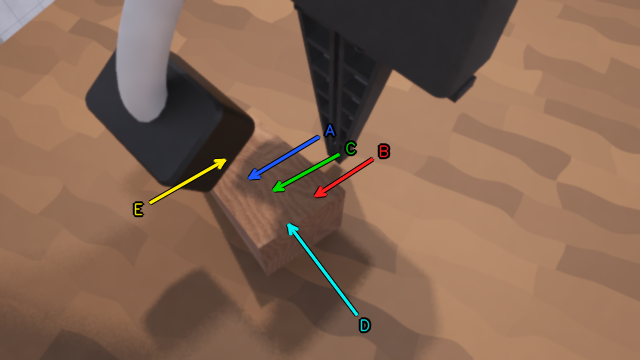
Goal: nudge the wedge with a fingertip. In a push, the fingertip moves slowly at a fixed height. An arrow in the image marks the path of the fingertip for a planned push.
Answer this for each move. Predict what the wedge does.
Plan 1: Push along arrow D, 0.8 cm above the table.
It slides along with almost no turn.
